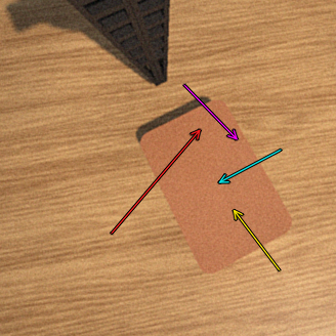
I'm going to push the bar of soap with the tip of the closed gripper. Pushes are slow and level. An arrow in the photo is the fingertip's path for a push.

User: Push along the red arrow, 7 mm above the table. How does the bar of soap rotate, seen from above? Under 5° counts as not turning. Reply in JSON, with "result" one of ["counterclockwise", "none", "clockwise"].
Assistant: {"result": "clockwise"}
